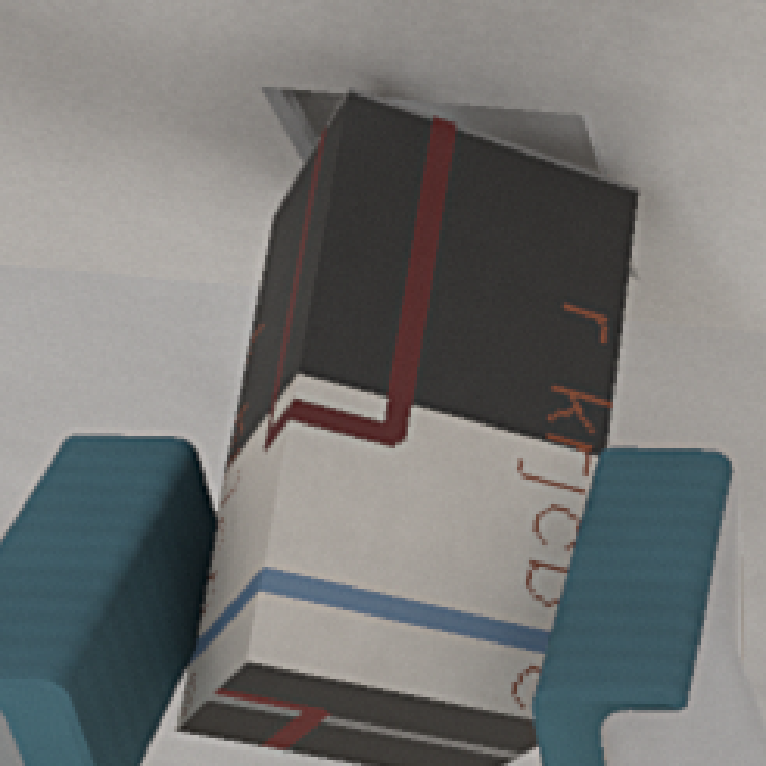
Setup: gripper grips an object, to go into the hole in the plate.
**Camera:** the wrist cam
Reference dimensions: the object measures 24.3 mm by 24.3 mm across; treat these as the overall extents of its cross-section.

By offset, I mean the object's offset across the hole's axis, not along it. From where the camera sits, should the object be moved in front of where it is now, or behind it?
behind

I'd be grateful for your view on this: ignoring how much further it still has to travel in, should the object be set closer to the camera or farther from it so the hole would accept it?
farther

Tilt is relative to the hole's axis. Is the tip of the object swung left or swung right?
It's swung left.

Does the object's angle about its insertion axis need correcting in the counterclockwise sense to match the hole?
Yes.

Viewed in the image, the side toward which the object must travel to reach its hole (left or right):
Right

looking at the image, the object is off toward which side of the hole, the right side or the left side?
the left side

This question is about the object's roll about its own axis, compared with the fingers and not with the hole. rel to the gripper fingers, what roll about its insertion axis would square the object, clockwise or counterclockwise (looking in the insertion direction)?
counterclockwise

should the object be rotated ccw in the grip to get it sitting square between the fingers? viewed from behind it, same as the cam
yes

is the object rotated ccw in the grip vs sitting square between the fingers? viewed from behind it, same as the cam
no
